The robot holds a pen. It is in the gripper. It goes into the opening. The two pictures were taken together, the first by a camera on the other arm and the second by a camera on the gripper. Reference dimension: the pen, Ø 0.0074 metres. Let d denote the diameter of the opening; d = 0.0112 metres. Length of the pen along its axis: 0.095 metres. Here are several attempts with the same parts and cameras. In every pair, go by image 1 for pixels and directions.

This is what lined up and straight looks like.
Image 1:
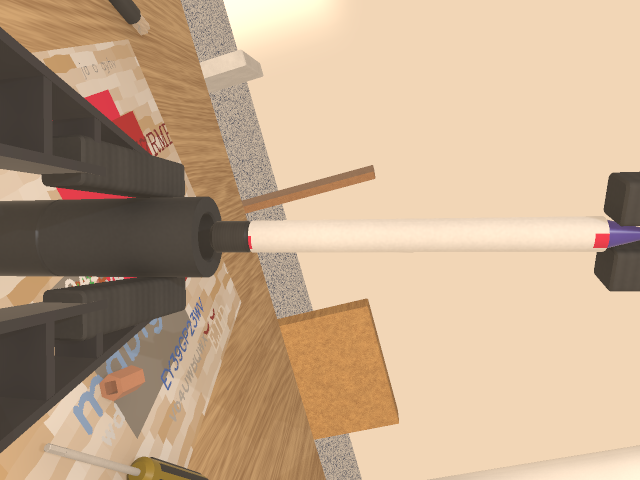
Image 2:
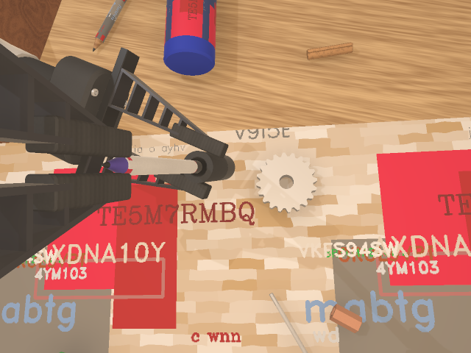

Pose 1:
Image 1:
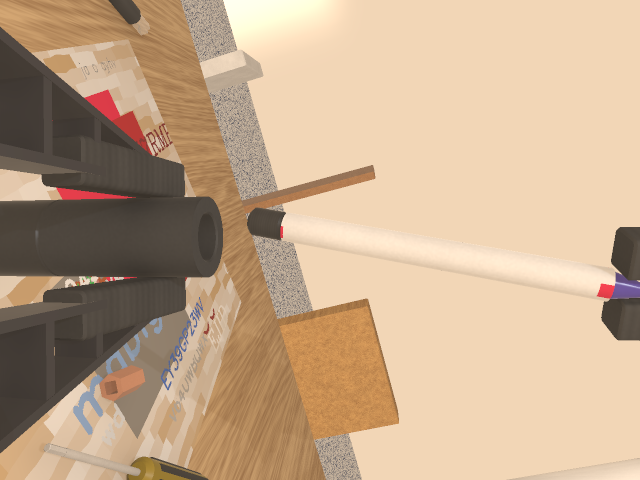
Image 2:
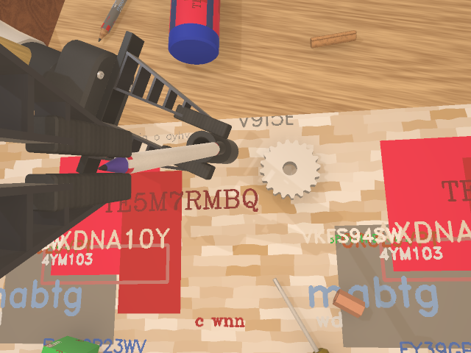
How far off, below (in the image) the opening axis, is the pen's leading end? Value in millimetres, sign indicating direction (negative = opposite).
-3.9
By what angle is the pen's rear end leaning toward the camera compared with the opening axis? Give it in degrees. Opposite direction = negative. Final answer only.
6
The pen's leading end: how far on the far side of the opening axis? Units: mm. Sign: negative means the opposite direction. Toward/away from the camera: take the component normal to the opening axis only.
13.4
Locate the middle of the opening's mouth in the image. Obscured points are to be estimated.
[208, 236]
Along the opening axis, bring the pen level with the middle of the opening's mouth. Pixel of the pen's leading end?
[228, 221]
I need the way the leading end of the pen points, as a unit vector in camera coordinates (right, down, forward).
[-0.95, -0.17, 0.25]
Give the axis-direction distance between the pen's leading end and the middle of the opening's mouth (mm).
6.4 mm

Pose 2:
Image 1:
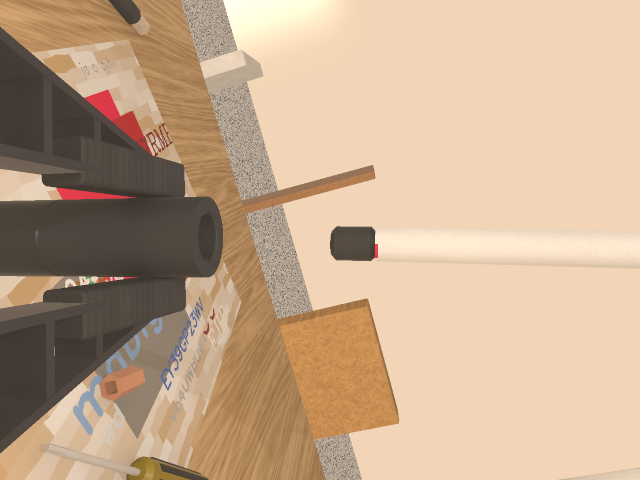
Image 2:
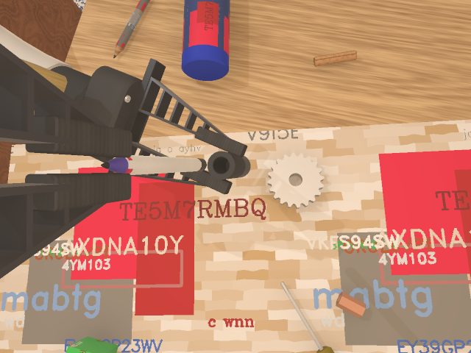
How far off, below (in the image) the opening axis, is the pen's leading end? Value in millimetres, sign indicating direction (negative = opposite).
1.6
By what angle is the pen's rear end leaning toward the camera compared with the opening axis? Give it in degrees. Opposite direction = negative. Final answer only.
1
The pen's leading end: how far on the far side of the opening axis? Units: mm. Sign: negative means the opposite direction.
-3.9
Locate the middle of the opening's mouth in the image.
[208, 236]
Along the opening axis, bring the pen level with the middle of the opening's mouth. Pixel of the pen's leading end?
[202, 243]
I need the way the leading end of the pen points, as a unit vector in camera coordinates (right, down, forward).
[-0.98, -0.02, 0.18]
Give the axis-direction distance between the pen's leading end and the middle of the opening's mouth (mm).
29.9 mm
